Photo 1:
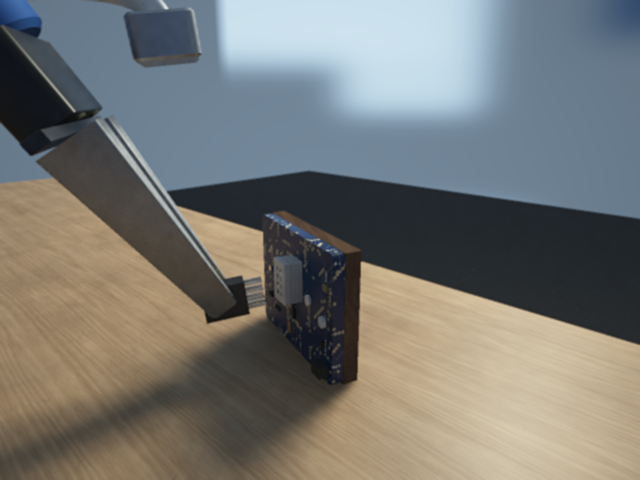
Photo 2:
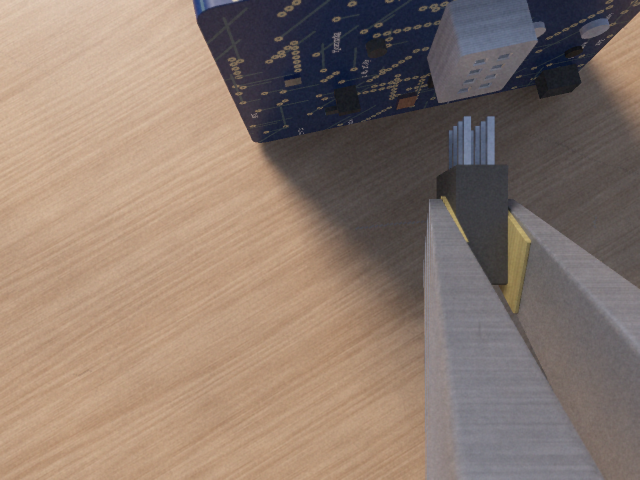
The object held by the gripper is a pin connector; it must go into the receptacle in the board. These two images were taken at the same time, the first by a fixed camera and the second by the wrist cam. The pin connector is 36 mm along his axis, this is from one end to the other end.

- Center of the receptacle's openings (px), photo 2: (483, 74)
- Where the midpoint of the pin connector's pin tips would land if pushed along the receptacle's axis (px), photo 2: (460, 88)
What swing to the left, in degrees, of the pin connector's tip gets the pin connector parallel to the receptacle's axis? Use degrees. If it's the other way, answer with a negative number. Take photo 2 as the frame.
14
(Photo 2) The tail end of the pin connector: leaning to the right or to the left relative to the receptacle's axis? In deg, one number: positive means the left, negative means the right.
14
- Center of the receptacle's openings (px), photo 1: (279, 281)
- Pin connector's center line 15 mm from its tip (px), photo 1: (239, 296)
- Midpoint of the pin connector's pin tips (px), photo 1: (263, 290)
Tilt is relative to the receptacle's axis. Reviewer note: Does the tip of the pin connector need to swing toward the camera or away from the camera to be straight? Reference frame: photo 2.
The tip needs to swing 3° away from the camera.
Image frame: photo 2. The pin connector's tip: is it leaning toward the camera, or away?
toward
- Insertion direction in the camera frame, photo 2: [-0.21, -0.97, 0.12]
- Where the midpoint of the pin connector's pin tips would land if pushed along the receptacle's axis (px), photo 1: (276, 288)
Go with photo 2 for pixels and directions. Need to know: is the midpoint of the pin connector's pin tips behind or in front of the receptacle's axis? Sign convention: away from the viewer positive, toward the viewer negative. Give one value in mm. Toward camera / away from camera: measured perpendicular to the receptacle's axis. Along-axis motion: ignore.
4.4
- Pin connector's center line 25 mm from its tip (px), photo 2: (469, 232)
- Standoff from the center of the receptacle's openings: 8.9 mm
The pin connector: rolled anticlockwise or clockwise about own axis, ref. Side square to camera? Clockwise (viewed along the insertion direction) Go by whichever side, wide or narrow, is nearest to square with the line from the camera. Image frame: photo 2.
Clockwise
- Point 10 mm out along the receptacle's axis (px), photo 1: (263, 284)
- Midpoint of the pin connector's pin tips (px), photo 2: (469, 124)
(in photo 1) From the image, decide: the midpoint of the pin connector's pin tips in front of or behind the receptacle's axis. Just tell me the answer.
Behind
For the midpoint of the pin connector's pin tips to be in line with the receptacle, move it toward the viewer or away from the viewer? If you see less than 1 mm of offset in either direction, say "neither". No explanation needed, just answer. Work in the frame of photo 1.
Toward
